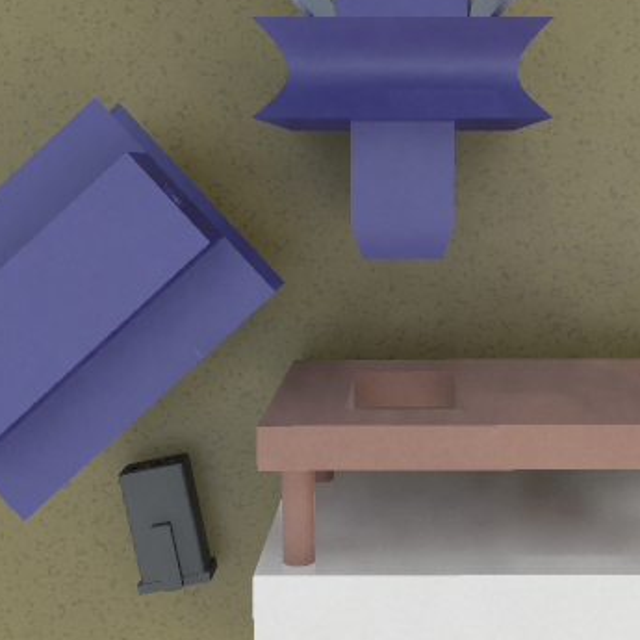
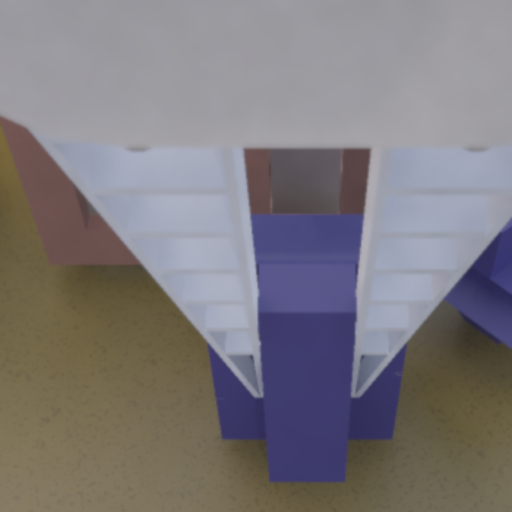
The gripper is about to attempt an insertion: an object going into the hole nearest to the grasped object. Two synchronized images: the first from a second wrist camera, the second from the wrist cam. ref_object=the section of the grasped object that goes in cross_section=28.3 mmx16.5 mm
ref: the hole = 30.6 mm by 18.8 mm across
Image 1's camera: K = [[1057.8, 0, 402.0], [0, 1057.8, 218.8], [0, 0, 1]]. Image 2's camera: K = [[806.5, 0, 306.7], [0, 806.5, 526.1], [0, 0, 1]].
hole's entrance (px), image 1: (404, 388)
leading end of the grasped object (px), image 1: (402, 253)
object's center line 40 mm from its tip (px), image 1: (402, 22)
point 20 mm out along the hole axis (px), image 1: (404, 273)
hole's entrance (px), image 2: (305, 181)
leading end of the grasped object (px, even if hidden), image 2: (307, 252)
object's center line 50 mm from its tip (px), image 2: (307, 409)
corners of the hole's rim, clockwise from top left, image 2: (267, 127), (343, 127), (339, 229), (272, 229)
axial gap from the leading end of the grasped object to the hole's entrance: 23.1 mm
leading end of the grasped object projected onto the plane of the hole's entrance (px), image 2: (306, 192)
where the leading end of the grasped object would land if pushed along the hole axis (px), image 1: (403, 384)
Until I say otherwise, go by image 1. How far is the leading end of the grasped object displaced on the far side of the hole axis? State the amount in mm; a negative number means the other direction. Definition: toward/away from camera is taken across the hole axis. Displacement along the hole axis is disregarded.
+3.1
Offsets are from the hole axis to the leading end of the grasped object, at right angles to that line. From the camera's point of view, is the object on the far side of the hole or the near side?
The far side
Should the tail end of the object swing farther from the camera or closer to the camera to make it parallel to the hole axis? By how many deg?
0°
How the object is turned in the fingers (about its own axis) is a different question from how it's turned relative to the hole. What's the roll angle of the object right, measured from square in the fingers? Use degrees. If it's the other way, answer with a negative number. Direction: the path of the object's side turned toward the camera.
0
